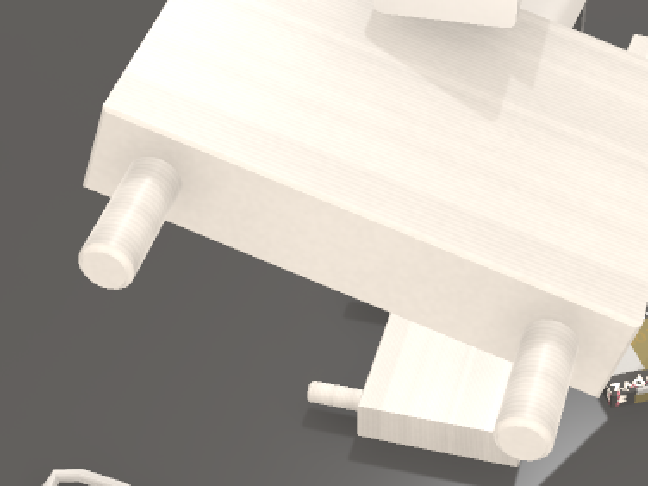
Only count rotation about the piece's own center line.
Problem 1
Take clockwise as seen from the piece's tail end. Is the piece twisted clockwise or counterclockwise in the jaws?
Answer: Counterclockwise
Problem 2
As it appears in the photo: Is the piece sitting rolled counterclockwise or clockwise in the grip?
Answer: Clockwise
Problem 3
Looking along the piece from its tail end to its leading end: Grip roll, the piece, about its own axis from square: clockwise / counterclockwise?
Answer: Counterclockwise
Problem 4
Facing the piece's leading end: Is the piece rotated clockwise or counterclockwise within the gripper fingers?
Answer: Clockwise
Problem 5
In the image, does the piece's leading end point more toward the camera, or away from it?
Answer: Toward
